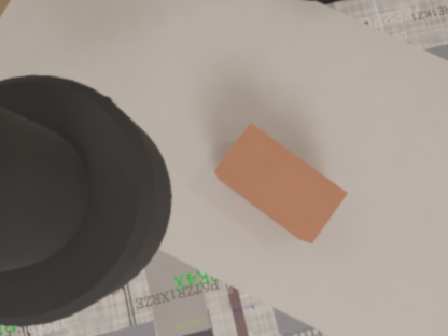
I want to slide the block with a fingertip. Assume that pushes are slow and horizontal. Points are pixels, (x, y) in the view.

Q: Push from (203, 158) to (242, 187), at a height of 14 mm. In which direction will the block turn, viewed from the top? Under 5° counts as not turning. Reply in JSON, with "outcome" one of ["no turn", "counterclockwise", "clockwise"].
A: {"outcome": "counterclockwise"}

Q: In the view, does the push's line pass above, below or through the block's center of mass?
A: Below it

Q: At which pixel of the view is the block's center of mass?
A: (276, 185)
